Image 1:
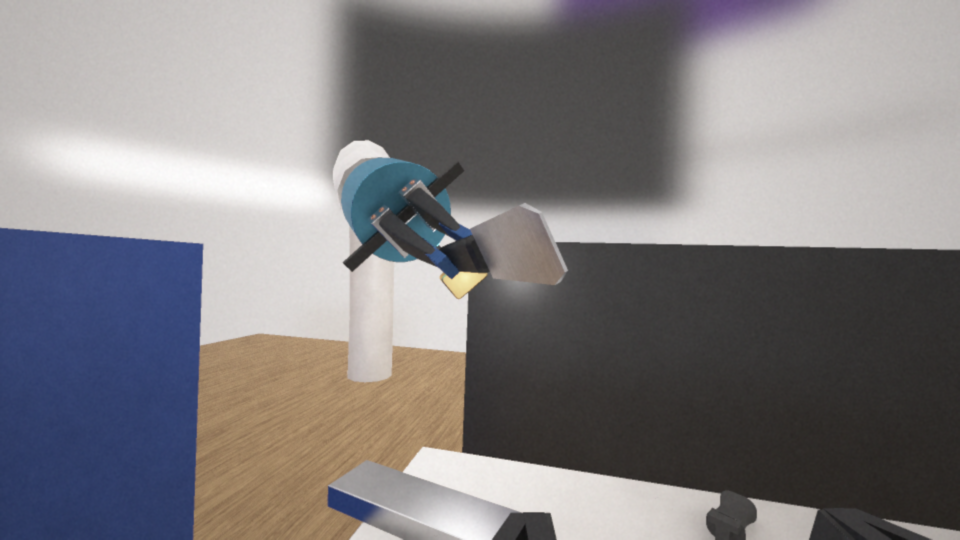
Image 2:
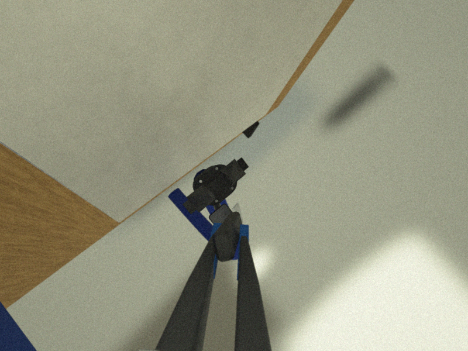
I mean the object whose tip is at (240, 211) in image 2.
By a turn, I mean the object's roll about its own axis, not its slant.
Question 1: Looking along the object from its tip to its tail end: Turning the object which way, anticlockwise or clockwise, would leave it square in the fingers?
anticlockwise
